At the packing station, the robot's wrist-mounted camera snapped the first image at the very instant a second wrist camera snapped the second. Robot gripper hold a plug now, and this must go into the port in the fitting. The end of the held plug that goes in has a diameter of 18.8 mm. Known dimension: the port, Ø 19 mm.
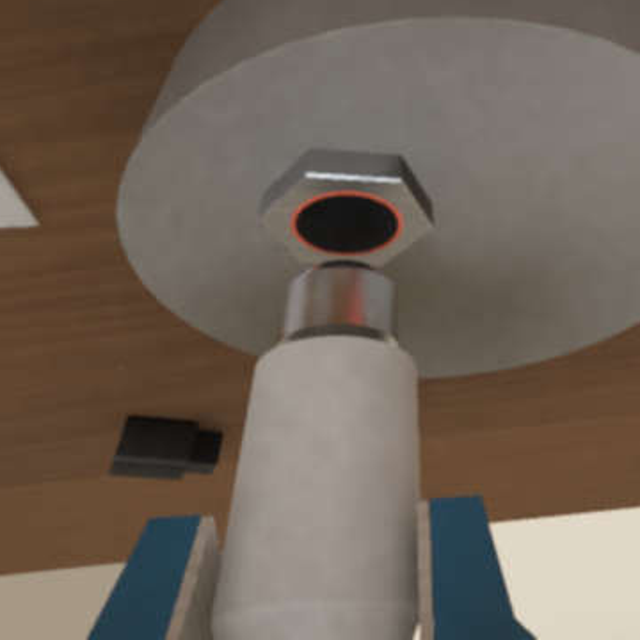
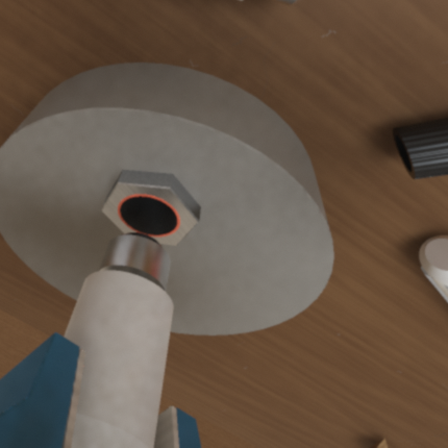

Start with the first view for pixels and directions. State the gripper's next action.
It's lined up and straight, so push it straight in.
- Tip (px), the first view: [343, 280]
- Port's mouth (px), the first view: [347, 225]
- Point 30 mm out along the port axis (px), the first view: [333, 418]
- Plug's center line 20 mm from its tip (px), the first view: [333, 420]
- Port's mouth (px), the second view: [148, 216]
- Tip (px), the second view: [140, 246]
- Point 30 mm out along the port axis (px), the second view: [121, 322]
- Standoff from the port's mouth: 10 mm
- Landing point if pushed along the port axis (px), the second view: [148, 216]
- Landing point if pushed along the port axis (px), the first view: [347, 225]
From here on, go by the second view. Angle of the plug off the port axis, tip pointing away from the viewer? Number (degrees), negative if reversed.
0
